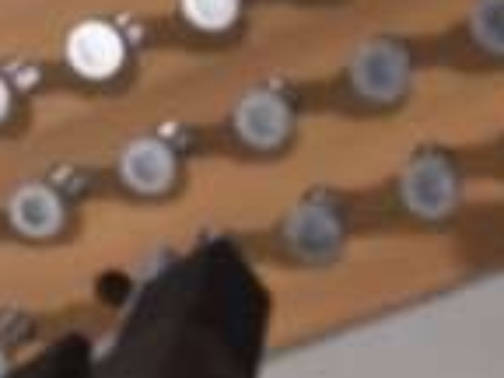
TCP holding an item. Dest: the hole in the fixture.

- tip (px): (163, 262)
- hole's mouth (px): (114, 290)
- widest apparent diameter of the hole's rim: 41 px
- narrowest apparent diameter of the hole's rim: 38 px
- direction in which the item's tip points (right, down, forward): [-0.05, -0.20, 0.98]
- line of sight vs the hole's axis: 26 degrees

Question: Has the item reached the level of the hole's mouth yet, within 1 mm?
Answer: no
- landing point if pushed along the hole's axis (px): (186, 231)

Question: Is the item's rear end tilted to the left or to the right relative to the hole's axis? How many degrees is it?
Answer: Unclear from this view: probably between 6 degrees left and 39 degrees right. I'd look again from closer, or from another side.

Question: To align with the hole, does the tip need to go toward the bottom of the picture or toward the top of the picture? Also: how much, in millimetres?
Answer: down, 7.3 mm

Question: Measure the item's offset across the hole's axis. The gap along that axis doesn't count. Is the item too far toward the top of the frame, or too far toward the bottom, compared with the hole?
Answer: Too far toward the top

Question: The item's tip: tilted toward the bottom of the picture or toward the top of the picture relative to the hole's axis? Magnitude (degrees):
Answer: Can't tell exactly from this view: somewhere between 41 degrees up and 5 degrees down. I'd look again from closer, or from another side.
